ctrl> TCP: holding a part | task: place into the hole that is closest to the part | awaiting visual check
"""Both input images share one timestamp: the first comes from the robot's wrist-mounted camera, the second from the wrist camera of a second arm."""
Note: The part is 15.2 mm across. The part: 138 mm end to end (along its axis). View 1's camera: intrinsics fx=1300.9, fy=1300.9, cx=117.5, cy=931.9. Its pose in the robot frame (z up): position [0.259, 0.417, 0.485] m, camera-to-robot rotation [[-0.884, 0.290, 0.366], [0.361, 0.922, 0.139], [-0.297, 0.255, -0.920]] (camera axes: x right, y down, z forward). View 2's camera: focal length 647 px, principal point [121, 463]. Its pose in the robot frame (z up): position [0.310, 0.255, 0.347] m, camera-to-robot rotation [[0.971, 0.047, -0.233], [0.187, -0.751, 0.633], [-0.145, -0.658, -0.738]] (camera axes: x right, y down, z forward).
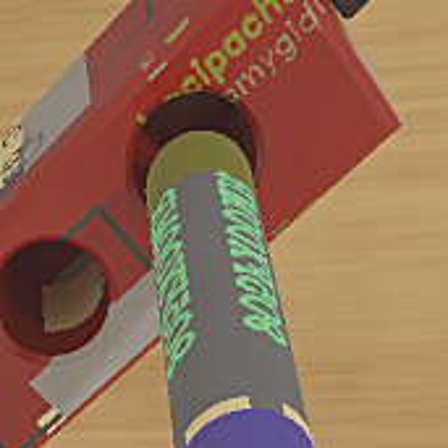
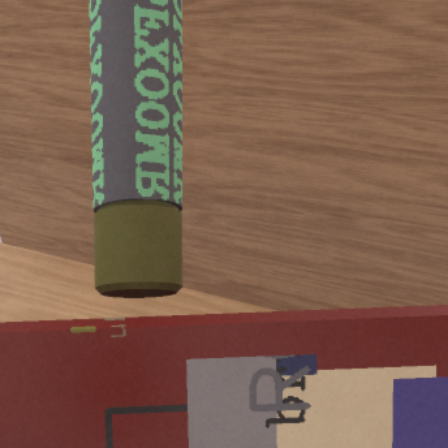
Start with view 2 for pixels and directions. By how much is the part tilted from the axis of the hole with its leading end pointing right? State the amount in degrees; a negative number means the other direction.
-1
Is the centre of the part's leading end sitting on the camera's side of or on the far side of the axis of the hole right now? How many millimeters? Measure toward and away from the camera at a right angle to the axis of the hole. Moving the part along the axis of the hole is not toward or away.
far side, 0.5 mm
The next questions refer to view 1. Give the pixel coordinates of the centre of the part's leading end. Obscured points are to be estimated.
[198, 185]
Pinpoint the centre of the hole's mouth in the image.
[194, 165]
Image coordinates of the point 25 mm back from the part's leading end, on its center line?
[212, 268]
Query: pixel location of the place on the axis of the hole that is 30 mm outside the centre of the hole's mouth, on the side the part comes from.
[218, 261]
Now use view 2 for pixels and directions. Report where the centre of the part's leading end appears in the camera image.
[138, 293]
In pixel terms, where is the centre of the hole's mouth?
[137, 324]
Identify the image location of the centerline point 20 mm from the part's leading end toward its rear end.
[137, 171]
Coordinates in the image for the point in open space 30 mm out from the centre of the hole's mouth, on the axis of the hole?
[130, 141]
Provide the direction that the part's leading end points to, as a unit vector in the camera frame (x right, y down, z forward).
[0.01, 0.99, 0.14]
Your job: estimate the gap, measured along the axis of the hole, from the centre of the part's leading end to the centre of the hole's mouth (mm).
5.2 mm
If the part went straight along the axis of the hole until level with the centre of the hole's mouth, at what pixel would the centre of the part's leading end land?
[139, 324]
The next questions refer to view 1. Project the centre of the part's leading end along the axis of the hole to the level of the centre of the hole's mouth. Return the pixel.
[194, 170]
